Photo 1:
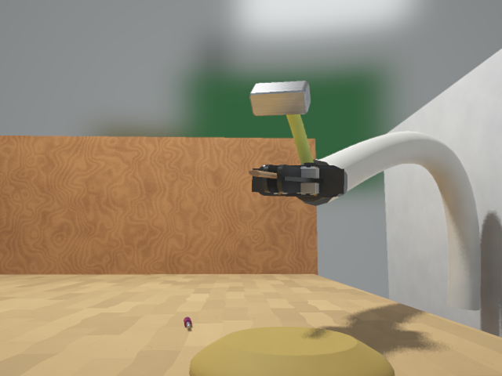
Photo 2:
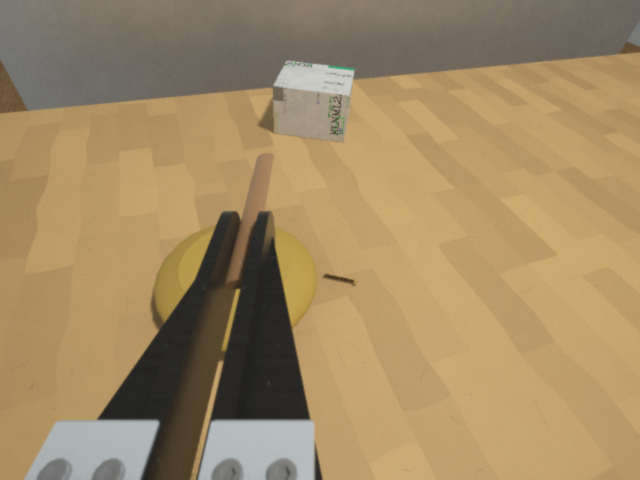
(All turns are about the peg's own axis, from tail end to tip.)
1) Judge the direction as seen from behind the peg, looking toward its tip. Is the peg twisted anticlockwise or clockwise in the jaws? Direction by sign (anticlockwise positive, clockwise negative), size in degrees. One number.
14

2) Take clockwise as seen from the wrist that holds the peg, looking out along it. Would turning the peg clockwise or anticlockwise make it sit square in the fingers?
Clockwise

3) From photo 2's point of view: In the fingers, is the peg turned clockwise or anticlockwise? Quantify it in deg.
Anticlockwise, 14°

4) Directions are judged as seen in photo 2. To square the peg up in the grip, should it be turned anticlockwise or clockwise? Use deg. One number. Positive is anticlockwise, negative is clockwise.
-14
